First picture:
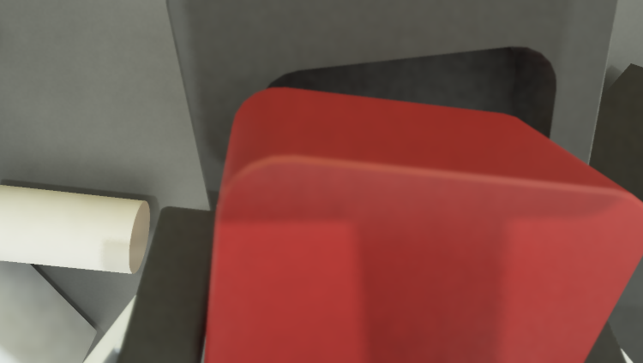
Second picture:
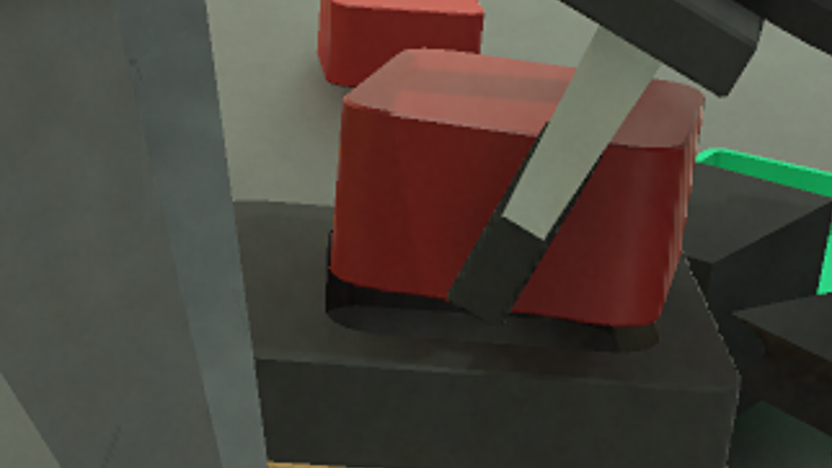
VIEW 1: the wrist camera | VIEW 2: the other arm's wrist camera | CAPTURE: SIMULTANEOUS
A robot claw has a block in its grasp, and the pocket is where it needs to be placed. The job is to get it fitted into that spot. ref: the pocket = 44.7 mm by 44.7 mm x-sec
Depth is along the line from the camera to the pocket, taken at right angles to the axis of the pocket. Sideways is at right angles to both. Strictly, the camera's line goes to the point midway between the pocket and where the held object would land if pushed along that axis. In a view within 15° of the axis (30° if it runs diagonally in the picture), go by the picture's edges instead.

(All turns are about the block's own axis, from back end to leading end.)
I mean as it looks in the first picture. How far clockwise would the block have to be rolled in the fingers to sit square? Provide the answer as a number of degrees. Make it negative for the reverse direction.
0
